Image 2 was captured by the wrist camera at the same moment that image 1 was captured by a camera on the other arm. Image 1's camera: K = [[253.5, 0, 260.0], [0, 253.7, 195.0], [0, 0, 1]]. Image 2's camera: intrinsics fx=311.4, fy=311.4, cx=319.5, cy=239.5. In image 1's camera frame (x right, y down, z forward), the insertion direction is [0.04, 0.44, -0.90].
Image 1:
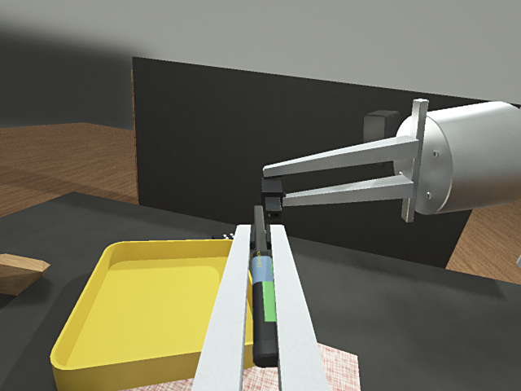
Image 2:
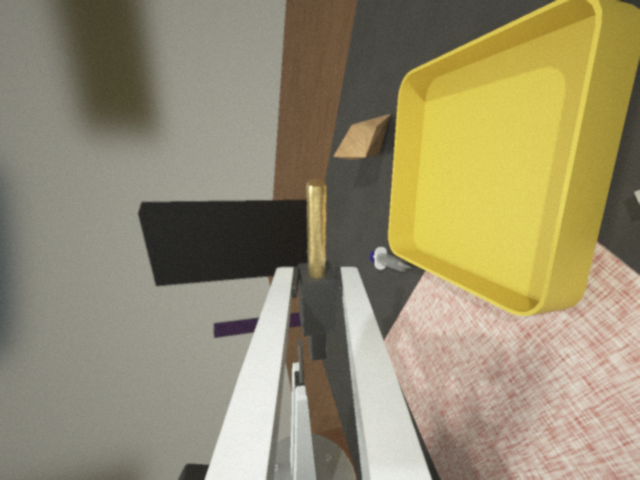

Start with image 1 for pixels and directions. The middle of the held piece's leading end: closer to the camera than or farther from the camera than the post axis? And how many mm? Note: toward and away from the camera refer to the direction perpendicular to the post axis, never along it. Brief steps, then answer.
Image 1: leading end at [273, 215], post at [258, 207]
Image 2: leading end at [317, 351], post at [300, 342]
Let g be the gap along the axis, d the offset away from image 1's camera, and s the offset to the right in image 1
s ≈ 9.5 mm
In image 1 it looks -6.2 mm out along the axis: 0.49 g - 0.87 d + 0.05 s = -6.2
In image 2 it looks -5.1 mm out along the axis: 0.72 g - 0.03 d - 0.69 s = -5.1
Solving: g = 2.4 mm, d = 9.0 mm
Answer: 9.0 mm farther
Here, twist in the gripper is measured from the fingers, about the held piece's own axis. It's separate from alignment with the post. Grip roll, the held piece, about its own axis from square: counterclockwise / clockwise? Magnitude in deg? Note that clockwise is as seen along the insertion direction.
10 degrees counterclockwise
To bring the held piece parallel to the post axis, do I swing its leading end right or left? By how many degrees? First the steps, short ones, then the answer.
Leading end at [273, 215]
50 mm back along its center line: [270, 185]
If it were straight, that would be at [268, 185]
The difference has a component of 2.2 px right
At about 1.16 px/mm, that's 2.2 / 1.16 = 1.9 mm
Its tail end leans asin(1.9 / 50) = 2° that way, so its leading end points left
Answer: 2 degrees right
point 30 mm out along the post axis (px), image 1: [256, 188]
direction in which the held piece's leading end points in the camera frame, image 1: [0.01, 0.44, -0.90]
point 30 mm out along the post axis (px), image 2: [298, 298]
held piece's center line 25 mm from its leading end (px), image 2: [316, 314]
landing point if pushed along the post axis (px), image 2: [317, 355]
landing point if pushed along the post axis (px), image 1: [273, 217]
